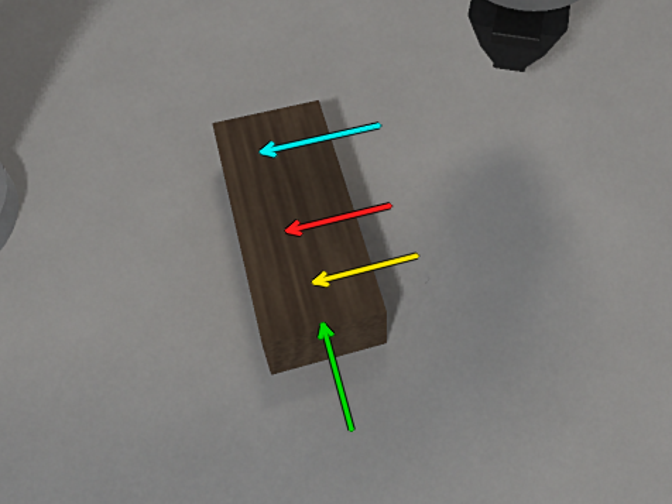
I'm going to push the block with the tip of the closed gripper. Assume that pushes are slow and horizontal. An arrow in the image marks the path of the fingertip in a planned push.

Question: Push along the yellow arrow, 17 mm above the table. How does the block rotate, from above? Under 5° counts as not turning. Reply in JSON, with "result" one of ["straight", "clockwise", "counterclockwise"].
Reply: {"result": "clockwise"}
